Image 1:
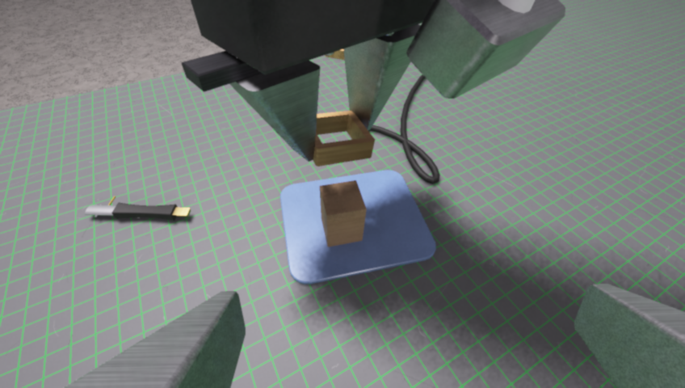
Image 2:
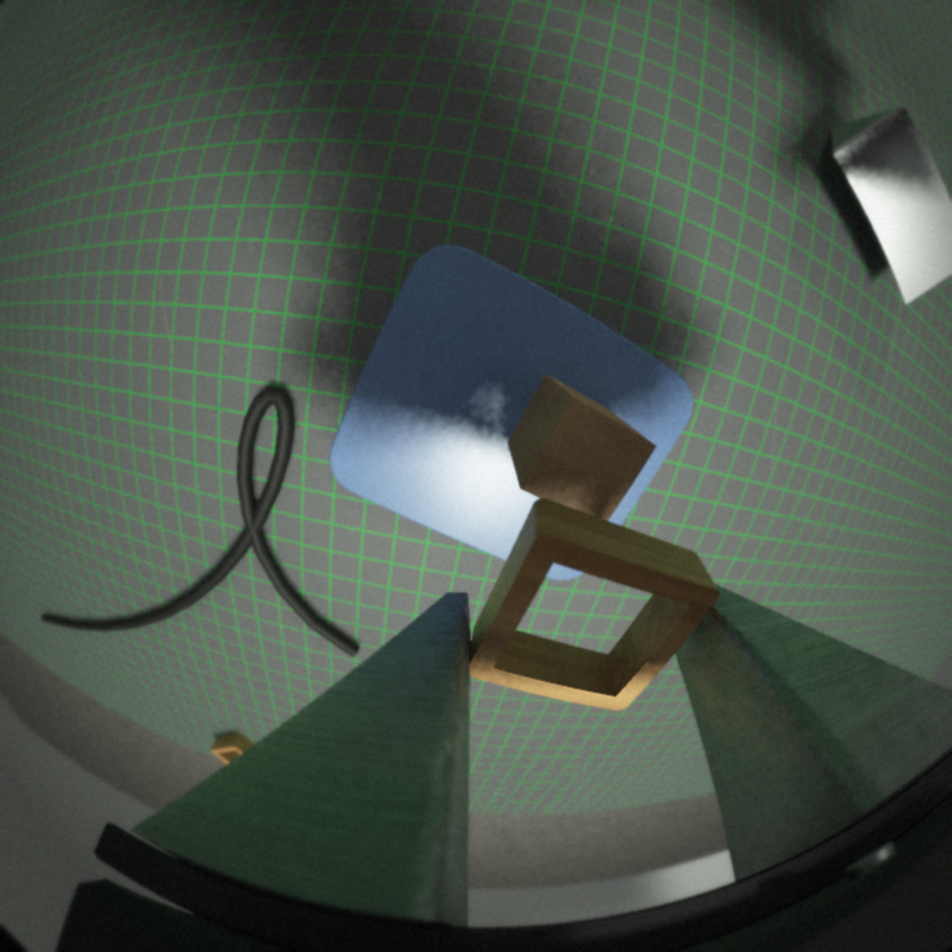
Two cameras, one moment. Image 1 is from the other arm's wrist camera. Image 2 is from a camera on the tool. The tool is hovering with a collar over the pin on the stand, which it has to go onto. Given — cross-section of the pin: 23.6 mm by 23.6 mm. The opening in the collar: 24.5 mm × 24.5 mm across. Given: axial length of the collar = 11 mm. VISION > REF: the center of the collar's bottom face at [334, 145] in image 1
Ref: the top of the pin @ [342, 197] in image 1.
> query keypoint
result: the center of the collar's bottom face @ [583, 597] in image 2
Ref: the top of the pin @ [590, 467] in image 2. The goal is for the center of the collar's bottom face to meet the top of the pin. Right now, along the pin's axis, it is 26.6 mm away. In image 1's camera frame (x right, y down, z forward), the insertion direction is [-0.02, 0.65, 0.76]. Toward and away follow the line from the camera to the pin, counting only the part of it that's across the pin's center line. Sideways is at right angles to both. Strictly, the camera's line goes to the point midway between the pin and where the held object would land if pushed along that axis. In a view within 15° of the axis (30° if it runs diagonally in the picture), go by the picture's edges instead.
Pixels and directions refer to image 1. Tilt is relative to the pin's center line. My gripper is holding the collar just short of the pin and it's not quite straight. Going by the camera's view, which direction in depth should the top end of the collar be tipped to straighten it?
Toward the camera
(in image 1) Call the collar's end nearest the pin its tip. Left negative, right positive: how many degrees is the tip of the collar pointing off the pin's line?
-5°
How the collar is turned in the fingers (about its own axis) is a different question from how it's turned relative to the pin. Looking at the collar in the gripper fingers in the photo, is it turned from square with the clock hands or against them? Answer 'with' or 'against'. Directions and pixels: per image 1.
with
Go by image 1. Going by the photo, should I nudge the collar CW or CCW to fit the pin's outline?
Nudge it 8° CW.
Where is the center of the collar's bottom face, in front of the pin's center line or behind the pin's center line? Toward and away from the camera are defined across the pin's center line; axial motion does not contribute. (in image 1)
behind
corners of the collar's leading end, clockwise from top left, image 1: [299, 133], [350, 127], [372, 158], [316, 167]
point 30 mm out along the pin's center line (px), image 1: [343, 160]
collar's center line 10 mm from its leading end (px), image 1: [336, 130]
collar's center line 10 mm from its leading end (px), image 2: [589, 635]
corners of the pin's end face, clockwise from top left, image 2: [573, 397], [656, 446], [603, 528], [519, 488]
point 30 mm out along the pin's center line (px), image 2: [637, 533]
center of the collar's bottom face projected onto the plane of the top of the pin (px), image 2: [557, 527]
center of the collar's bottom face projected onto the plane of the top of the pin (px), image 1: [334, 177]
